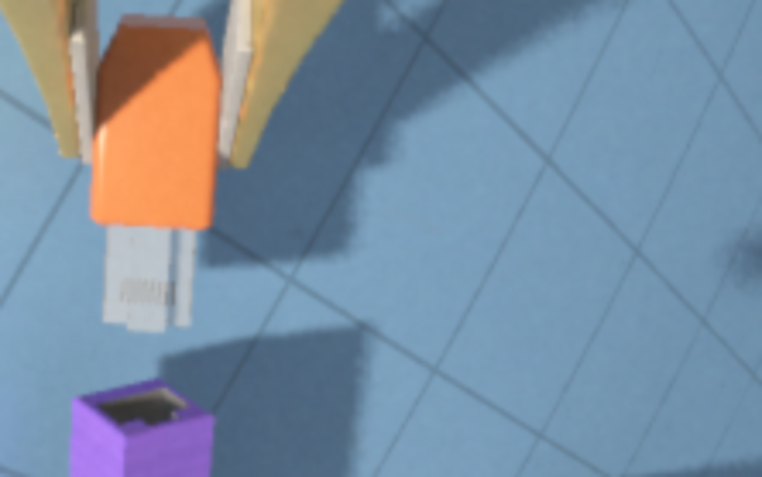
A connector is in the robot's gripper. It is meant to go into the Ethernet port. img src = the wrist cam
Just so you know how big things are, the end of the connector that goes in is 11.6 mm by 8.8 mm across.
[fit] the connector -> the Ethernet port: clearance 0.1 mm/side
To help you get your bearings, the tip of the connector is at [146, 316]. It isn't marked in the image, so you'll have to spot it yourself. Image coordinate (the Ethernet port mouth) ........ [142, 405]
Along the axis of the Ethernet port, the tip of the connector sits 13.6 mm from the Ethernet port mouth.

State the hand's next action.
Turn the connector 34.1° counterclockwise, as seen from its tail end. Then slide it straight in.

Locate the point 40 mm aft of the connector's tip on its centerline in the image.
[162, 23]

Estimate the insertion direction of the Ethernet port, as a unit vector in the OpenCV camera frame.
[-0.06, 0.97, 0.24]

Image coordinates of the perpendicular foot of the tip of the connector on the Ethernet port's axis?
[146, 316]

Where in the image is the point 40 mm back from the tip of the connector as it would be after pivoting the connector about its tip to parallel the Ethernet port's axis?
[162, 23]

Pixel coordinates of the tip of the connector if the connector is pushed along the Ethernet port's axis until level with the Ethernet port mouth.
[142, 405]

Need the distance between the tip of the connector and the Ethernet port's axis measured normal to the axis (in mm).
0.0 mm
